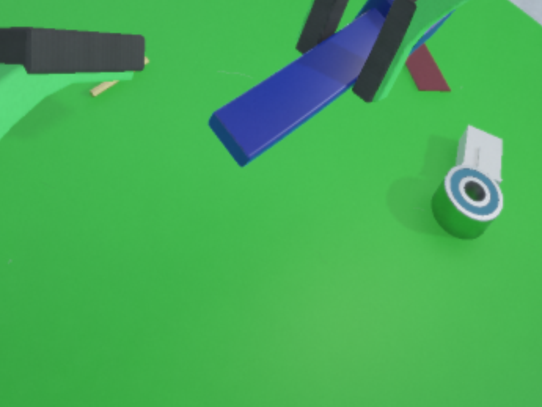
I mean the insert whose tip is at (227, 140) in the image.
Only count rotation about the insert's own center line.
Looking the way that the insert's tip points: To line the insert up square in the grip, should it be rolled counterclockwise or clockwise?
Clockwise
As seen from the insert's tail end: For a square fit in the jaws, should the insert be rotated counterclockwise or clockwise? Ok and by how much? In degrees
Clockwise, 18 degrees
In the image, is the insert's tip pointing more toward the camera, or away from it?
Toward
